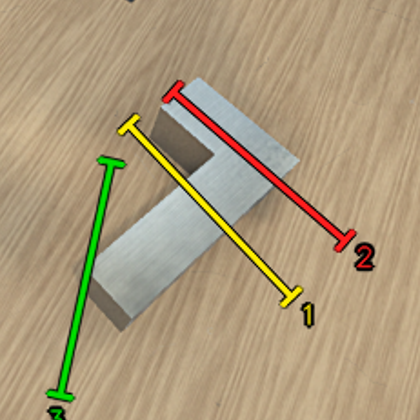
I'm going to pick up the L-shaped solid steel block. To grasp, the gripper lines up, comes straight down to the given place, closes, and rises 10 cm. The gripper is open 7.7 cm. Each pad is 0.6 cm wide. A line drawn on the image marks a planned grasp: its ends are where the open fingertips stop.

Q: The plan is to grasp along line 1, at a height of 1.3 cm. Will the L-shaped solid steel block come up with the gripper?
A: Yes
